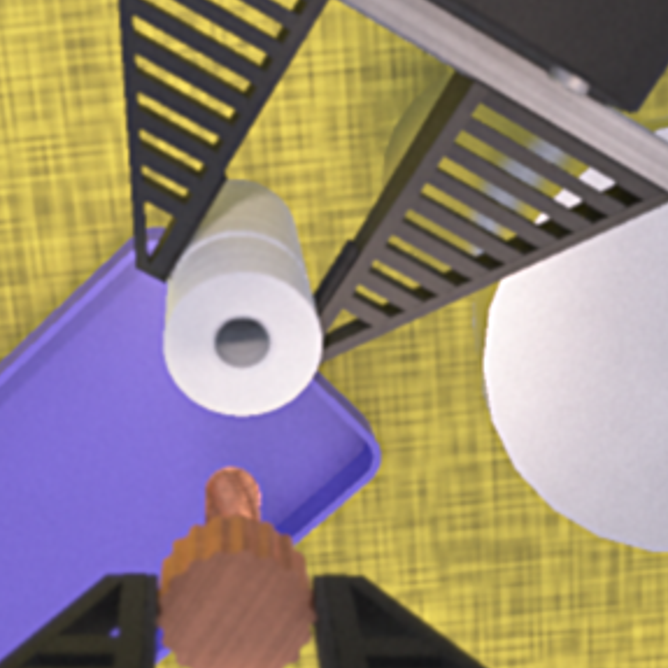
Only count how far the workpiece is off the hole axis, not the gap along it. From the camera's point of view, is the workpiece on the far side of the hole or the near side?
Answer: The far side

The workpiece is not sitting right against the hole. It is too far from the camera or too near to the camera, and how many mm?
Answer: Too far from the camera, by 7 mm.

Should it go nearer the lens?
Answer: Yes

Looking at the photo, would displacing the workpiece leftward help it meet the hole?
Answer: No

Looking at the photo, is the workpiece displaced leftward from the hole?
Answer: Yes

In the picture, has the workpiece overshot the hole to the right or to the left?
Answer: It has overshot to the left.

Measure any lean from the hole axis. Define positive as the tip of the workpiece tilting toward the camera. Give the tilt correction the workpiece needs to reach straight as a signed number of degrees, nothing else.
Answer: 3
